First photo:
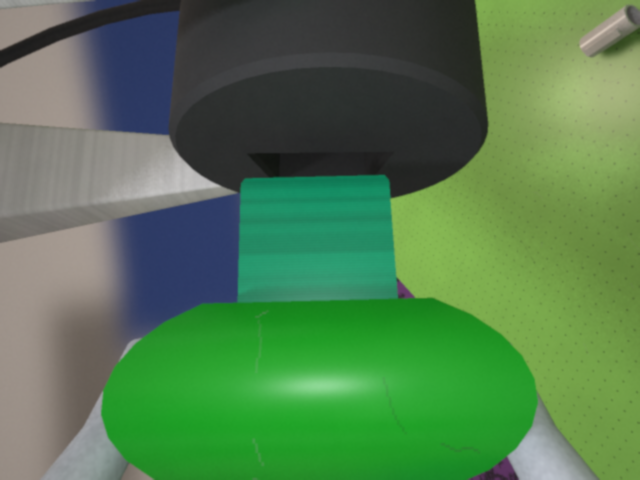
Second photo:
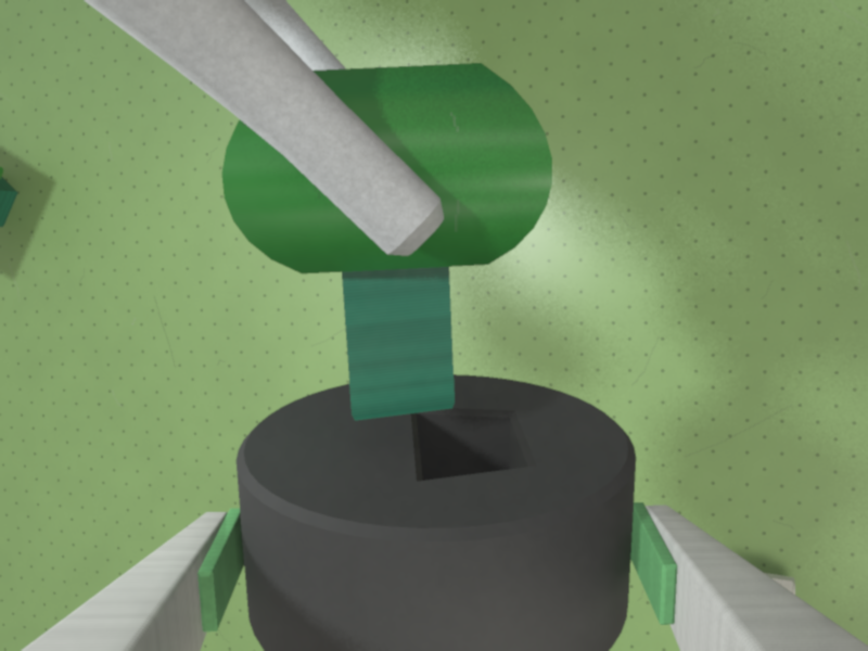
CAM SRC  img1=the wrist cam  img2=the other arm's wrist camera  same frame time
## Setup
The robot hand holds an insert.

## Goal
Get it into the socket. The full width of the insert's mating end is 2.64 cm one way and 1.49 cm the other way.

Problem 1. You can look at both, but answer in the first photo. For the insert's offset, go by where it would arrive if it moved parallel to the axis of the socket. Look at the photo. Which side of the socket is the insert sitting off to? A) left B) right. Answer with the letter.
A
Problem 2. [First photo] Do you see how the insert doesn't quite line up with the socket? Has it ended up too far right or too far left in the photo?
It's ended up too far left.
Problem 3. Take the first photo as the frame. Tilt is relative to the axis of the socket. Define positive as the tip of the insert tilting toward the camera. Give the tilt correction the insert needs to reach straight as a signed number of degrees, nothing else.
2
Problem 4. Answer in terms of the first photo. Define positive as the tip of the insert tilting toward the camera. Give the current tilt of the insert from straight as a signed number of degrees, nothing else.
-2
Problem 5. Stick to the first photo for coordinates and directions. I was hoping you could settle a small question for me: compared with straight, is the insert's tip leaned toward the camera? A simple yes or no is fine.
No
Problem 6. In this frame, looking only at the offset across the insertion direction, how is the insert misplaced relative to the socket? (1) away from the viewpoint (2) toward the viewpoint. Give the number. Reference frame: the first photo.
2
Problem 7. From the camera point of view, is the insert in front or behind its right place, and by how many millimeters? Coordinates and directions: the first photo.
In front, 10 mm
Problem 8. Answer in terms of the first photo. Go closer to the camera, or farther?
Farther.
